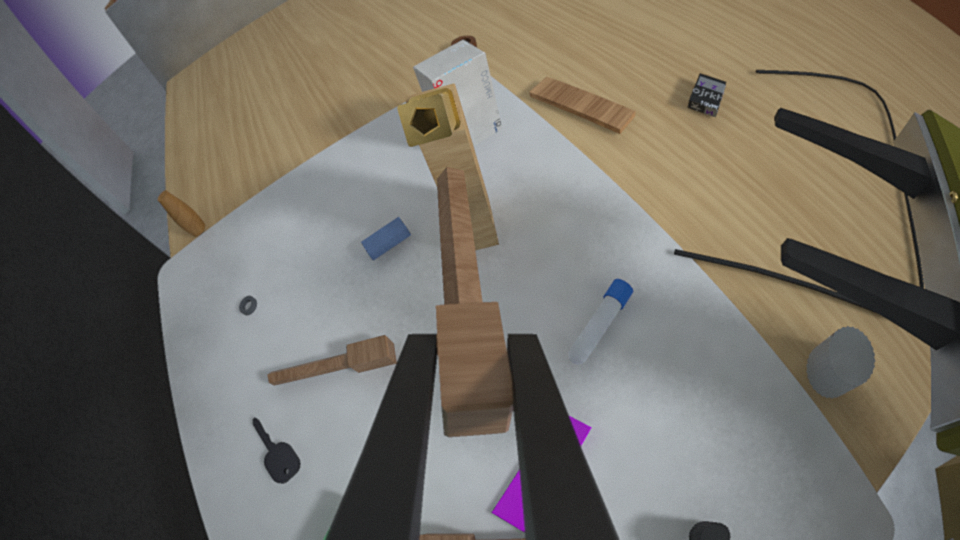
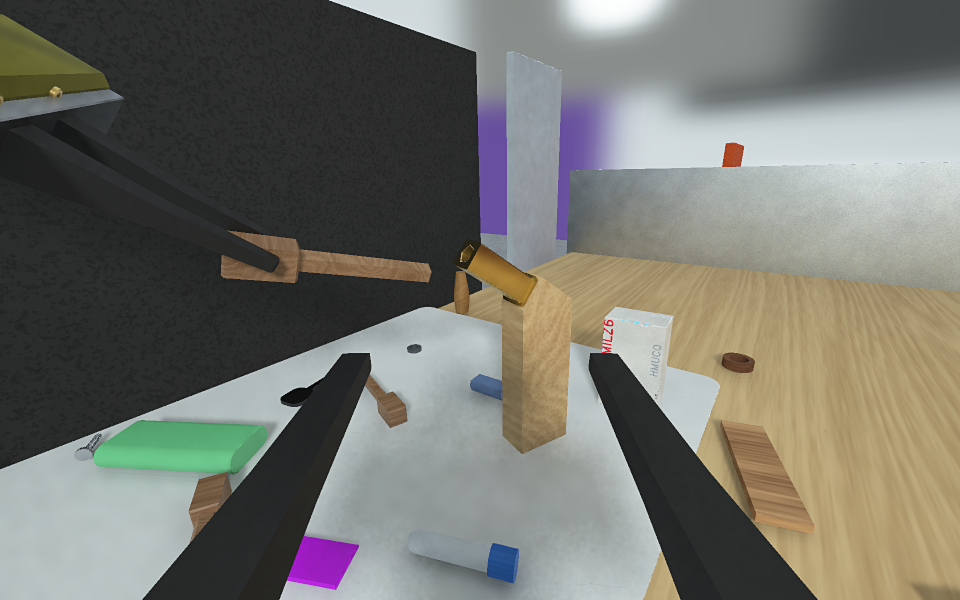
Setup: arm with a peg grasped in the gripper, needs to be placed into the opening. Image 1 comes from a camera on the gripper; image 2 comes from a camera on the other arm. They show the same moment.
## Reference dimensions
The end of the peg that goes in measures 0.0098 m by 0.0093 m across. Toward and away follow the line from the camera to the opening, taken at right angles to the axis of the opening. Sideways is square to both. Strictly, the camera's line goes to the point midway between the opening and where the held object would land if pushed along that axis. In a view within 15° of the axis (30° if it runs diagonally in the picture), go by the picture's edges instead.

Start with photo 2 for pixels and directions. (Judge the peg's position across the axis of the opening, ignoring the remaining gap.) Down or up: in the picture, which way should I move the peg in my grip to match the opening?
up
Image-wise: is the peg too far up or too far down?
Too far down
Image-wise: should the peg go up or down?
Up
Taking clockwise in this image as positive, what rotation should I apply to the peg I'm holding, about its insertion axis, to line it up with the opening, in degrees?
-14.6°
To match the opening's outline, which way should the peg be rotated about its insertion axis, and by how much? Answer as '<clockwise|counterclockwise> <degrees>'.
counterclockwise 14.6
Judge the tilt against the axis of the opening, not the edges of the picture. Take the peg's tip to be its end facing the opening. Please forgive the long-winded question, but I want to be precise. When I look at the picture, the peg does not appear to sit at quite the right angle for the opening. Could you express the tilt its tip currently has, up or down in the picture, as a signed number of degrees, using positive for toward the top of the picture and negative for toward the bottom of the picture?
+21.9°
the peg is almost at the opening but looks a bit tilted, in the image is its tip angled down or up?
its tip is angled up.
